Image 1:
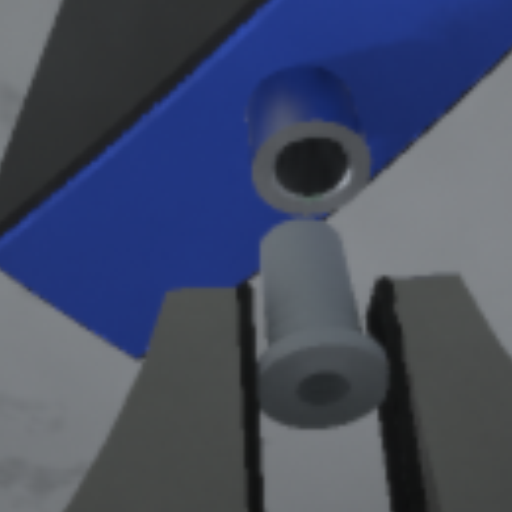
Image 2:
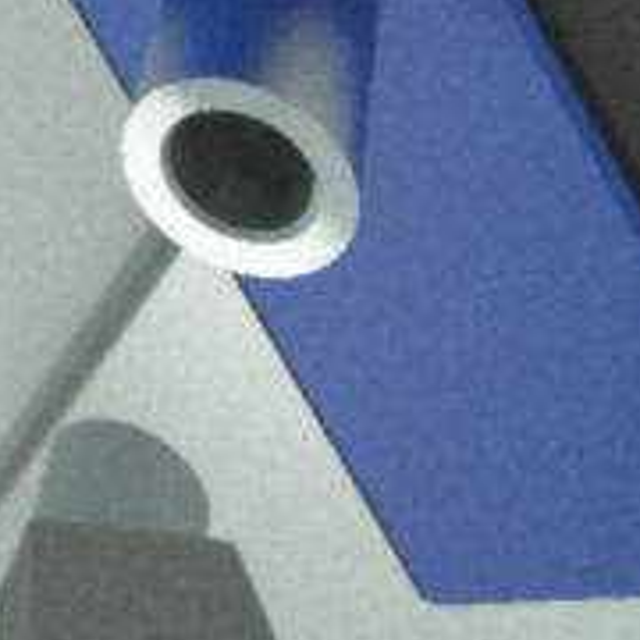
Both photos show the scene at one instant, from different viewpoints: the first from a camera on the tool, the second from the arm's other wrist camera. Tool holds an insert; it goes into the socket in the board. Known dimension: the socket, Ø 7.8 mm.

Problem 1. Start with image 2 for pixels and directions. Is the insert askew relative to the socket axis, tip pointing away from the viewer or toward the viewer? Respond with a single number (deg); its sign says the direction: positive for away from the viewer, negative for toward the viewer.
0

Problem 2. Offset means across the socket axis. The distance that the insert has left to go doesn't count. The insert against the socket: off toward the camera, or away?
away

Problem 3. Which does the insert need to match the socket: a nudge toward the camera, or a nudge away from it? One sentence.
It needs a nudge toward the camera.

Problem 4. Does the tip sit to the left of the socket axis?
yes

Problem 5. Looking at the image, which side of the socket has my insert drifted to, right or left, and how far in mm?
Left, 2.0 mm
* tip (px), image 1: (300, 249)
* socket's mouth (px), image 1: (311, 169)
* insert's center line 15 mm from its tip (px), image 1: (318, 360)
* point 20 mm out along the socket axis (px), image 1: (335, 286)
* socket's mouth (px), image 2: (238, 178)
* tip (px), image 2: (127, 485)
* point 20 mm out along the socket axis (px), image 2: (164, 553)
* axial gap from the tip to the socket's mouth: 16.3 mm
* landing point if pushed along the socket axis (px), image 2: (193, 197)
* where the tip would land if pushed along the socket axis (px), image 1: (286, 158)
